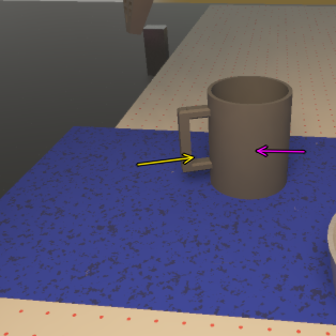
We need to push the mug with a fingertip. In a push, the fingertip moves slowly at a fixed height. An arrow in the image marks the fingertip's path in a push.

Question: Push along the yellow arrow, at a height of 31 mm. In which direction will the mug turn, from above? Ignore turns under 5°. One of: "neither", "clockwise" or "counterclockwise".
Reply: neither
